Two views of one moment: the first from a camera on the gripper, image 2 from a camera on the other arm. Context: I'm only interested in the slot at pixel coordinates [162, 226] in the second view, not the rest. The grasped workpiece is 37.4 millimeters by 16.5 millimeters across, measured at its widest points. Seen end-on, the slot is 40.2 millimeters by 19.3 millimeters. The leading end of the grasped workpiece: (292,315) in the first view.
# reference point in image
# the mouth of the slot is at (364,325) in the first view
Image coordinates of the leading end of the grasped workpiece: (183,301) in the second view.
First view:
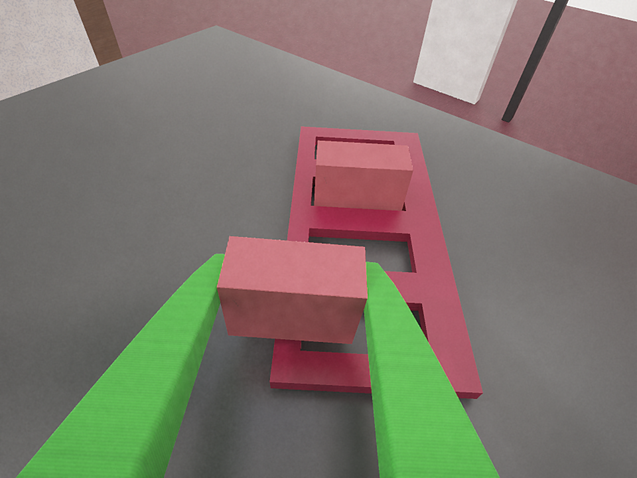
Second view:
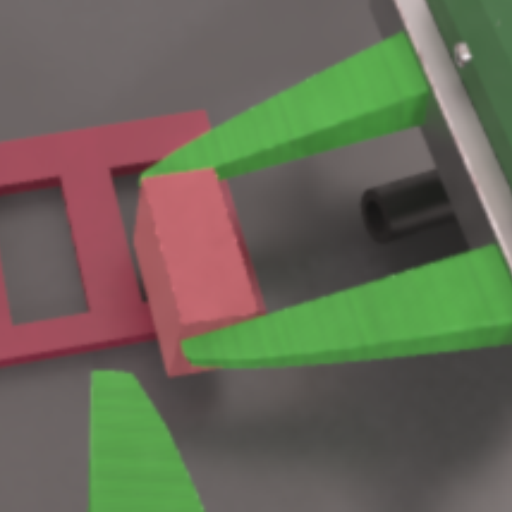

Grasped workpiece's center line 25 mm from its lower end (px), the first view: (295,270)
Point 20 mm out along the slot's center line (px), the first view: (373,290)
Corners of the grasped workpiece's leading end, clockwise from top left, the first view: (237,288), (350,297), (351,344), (228,335)
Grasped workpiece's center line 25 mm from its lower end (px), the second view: (197,247)
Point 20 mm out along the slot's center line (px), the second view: (168,183)
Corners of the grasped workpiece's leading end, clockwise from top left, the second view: (133,241), (197,231), (237,365), (168,377)
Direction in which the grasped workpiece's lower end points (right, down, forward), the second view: [-0.02, 0.46, 0.89]
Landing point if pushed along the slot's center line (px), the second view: (182,307)
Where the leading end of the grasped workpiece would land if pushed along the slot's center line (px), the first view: (292,320)
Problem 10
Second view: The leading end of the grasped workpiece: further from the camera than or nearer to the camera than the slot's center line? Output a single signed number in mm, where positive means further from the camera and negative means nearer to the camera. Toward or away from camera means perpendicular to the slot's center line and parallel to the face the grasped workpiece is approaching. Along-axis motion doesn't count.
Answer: -21.5
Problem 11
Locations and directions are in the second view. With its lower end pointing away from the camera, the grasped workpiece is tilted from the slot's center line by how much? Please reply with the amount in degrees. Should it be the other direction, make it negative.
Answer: -3
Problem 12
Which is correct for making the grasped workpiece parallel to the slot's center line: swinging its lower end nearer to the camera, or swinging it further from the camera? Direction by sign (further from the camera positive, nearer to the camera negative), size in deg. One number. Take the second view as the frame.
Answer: 3
